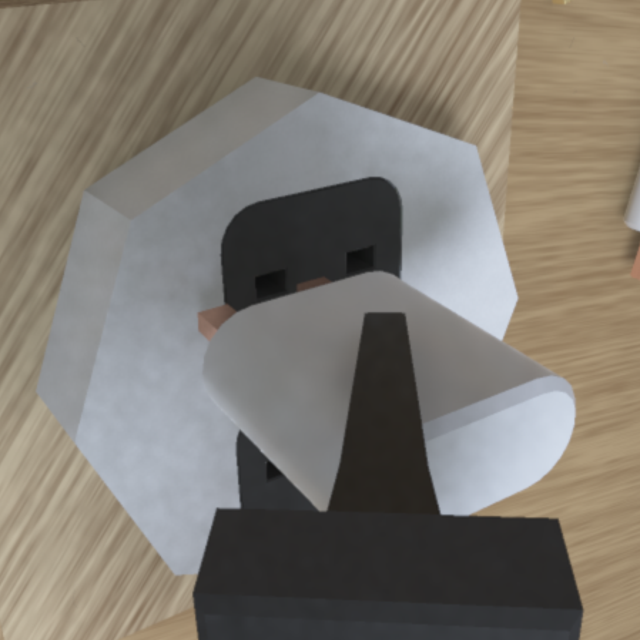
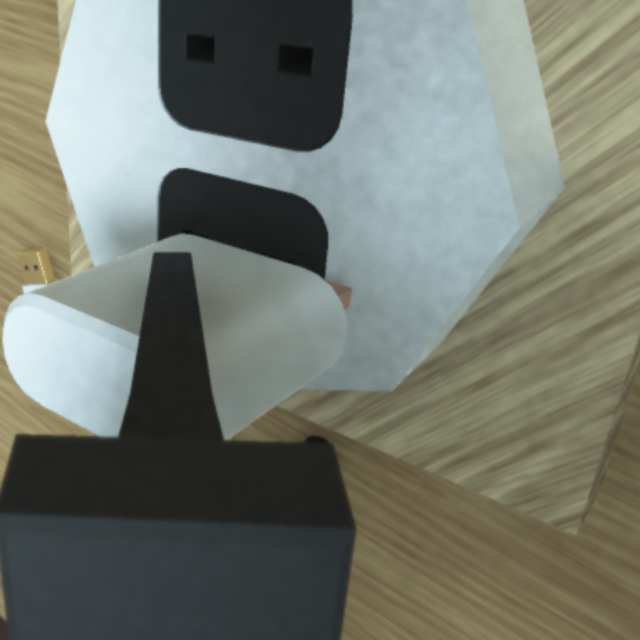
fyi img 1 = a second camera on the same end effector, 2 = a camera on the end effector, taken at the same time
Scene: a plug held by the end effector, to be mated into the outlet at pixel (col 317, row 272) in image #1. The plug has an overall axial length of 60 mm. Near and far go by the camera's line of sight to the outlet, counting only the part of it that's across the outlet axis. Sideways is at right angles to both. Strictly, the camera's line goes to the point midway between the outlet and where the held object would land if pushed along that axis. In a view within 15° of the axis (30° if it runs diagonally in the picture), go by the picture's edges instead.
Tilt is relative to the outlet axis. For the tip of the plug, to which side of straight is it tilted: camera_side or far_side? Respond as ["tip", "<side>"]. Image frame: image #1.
["tip", "camera_side"]
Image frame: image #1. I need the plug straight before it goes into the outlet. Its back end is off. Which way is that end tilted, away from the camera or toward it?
Away from the camera.
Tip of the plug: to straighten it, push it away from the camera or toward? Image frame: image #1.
Away
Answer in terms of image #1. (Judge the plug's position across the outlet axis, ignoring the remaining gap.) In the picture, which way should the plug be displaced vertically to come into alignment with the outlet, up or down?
Up
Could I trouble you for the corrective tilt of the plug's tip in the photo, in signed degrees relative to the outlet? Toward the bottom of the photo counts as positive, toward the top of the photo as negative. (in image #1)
+4°
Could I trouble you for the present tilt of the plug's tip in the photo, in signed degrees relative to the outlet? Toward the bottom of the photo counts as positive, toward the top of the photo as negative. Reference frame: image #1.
-4°
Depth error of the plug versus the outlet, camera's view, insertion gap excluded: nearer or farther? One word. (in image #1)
nearer
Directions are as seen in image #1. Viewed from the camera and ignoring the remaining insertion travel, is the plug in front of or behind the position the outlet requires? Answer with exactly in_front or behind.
in_front
